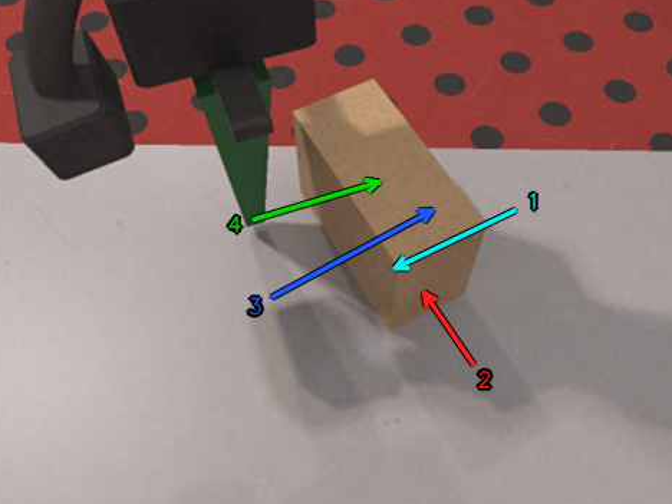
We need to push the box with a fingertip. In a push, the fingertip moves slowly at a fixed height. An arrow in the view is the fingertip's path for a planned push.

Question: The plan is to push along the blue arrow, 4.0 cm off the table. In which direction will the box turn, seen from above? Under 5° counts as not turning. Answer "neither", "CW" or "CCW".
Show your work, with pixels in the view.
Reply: The push goes from [272, 296] to [431, 210].
In the view, it goes mostly right.
The center of mass is at [381, 205]. Projected to the push's height, it's at [382, 192].
The push's line passes below the center of mass.
Pushing right, below the center of mass, turns it counterclockwise.
Answer: CCW
